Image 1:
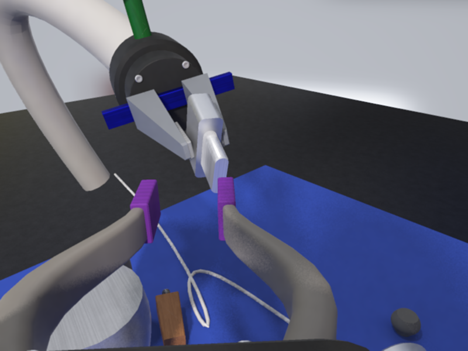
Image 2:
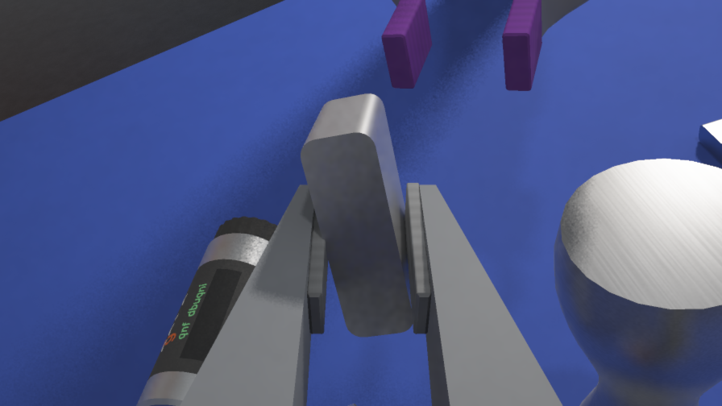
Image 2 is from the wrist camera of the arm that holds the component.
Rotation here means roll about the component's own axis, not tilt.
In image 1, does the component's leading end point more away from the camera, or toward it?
toward

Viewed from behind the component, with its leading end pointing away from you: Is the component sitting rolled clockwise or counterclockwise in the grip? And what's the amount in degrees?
12° counterclockwise

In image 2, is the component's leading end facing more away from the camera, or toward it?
away
